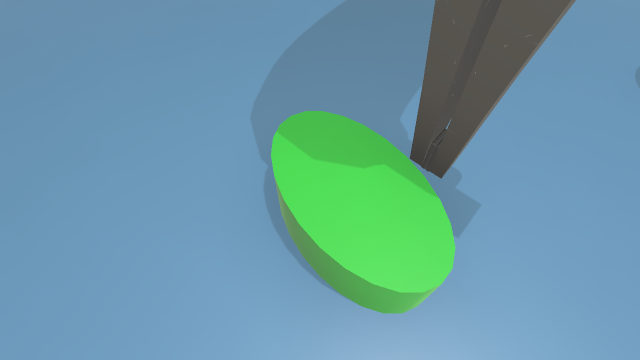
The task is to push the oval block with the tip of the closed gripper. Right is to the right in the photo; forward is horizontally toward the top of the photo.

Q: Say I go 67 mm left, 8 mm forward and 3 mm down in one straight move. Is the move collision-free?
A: No.
